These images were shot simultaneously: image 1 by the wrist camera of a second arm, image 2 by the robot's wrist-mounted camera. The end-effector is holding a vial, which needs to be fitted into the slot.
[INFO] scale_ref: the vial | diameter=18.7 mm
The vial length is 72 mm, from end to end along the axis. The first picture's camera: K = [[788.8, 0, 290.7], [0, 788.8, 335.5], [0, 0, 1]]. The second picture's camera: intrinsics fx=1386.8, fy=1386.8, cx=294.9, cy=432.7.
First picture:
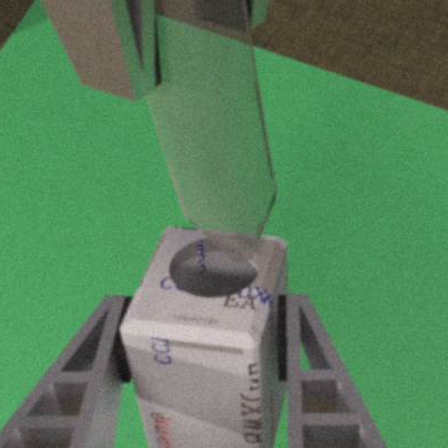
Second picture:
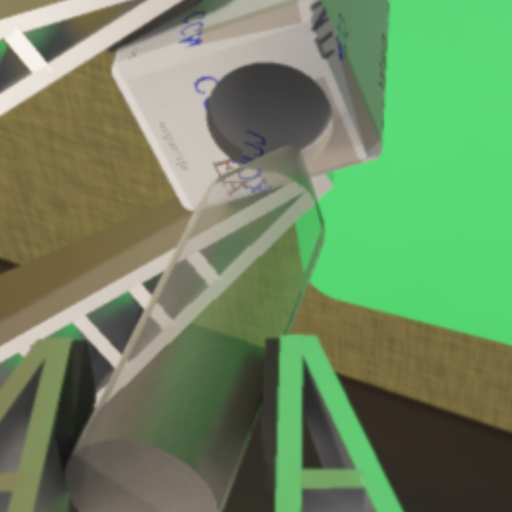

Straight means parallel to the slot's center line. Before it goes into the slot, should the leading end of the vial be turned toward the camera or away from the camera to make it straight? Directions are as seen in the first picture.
toward
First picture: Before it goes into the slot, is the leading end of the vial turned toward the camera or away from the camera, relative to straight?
away
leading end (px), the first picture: [242, 254]
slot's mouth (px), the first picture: [214, 266]
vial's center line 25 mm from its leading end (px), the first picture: [221, 164]
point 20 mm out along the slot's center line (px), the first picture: [206, 188]
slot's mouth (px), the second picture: [269, 119]
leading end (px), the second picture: [290, 159]
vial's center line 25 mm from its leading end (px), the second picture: [247, 257]
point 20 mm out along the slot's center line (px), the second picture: [257, 197]
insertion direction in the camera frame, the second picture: [0.07, -0.71, 0.70]
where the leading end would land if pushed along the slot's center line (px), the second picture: [291, 148]
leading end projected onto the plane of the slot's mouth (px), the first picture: [243, 265]
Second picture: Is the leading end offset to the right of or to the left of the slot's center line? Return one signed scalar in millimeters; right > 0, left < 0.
+4.0
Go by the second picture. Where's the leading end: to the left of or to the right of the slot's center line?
right
